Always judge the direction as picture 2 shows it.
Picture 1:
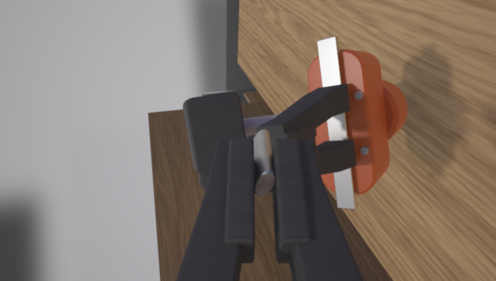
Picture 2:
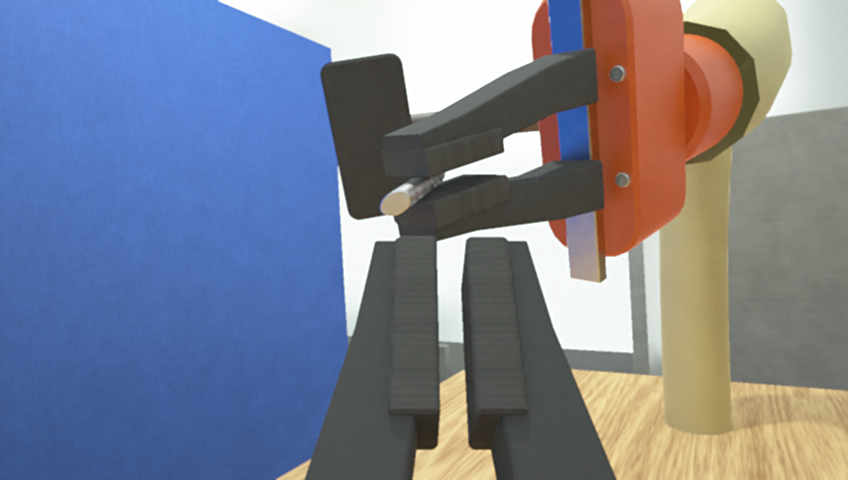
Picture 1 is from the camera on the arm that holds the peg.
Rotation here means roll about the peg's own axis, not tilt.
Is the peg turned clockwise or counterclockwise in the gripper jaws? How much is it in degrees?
counterclockwise, 24 degrees
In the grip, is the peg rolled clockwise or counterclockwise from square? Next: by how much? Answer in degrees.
counterclockwise, 24 degrees
